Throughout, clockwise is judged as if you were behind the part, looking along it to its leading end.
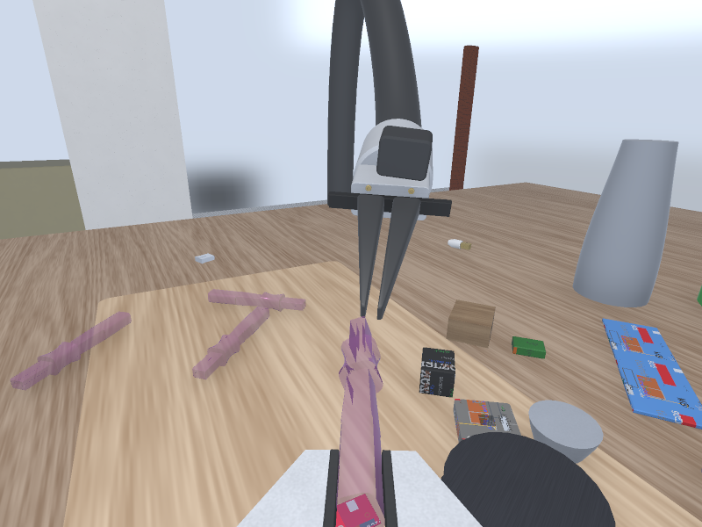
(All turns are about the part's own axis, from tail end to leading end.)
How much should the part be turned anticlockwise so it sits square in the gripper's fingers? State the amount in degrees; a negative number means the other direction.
-19
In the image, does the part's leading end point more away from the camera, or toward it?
Away
